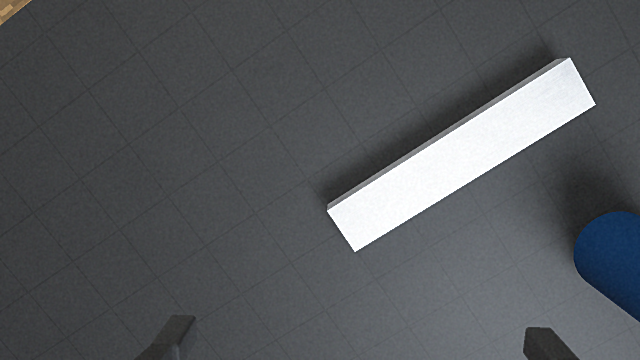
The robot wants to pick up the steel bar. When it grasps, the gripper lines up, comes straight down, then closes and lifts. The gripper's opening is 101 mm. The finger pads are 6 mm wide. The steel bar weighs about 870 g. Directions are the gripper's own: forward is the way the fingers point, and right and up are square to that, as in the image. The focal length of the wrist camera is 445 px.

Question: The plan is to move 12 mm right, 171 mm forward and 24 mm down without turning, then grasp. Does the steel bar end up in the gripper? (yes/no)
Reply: no
